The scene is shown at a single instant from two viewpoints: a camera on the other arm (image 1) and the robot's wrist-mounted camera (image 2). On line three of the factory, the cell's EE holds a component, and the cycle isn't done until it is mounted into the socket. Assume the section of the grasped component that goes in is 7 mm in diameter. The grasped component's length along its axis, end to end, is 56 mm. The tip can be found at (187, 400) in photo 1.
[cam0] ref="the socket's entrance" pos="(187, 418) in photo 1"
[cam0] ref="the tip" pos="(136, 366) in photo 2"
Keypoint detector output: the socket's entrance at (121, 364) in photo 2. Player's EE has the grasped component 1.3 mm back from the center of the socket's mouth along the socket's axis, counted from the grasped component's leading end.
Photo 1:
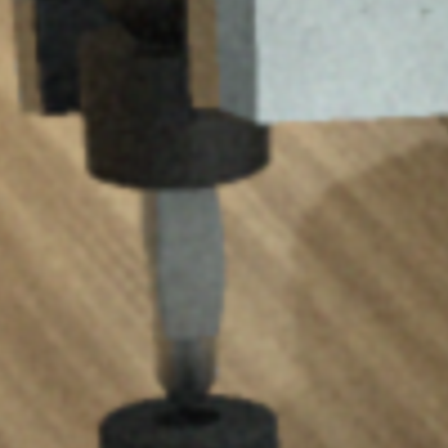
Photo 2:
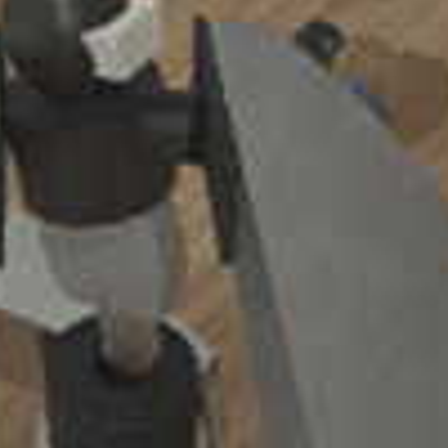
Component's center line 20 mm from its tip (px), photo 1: (180, 229)
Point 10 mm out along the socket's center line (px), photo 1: (183, 329)
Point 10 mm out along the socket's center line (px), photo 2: (121, 305)
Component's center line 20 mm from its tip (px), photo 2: (109, 232)
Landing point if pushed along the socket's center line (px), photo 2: (136, 374)
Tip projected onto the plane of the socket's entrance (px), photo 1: (188, 411)
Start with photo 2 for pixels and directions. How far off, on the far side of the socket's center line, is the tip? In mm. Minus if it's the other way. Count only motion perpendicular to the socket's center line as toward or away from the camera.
-2
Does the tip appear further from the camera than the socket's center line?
No
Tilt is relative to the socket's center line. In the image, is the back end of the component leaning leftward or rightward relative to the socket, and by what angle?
Leftward, 9°
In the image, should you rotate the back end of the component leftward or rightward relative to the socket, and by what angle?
Rightward, 9°
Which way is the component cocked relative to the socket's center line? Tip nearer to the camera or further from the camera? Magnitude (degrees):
6 degrees nearer
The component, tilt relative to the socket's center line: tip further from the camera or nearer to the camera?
Nearer
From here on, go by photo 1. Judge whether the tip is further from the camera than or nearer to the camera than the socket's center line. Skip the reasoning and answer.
Further
